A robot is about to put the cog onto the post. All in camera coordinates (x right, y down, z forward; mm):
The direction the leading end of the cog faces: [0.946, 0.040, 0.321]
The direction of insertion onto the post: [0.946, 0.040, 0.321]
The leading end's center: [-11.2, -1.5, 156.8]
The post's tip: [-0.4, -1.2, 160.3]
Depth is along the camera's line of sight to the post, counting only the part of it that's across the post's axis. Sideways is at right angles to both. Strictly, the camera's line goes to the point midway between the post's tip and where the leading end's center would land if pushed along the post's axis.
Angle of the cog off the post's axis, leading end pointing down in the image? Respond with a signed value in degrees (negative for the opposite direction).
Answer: 0.0
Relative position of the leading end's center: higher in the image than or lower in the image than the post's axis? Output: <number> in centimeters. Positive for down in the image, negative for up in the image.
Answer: 0.0
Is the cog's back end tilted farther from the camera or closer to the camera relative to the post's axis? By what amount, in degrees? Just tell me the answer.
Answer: 0.0°
